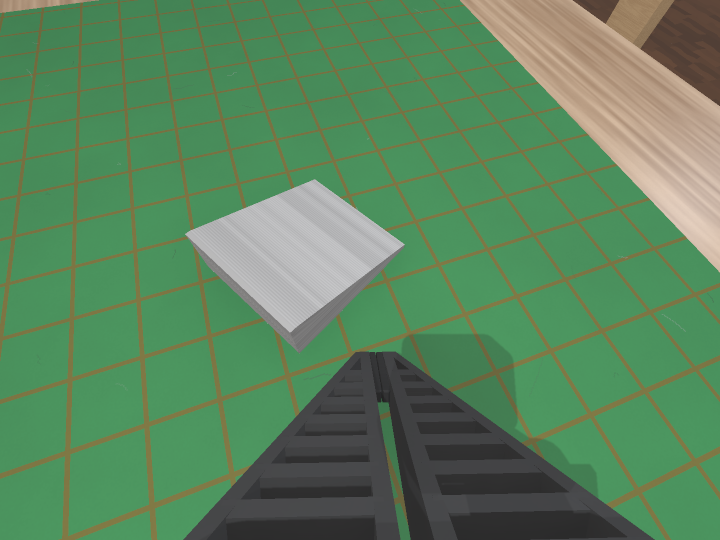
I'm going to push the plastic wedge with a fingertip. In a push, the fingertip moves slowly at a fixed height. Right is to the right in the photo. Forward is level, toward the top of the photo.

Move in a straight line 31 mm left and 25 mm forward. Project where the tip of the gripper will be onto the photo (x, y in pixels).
(297, 293)

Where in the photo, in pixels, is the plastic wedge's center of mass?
(291, 259)

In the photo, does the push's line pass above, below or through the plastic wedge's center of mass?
Below it

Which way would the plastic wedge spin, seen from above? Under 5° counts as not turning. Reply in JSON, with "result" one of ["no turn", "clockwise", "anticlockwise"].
{"result": "clockwise"}

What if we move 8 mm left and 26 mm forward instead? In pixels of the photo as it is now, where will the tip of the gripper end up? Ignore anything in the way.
(353, 292)

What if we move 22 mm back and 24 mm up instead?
(384, 413)

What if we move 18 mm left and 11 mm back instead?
(326, 386)

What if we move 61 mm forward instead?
(372, 223)
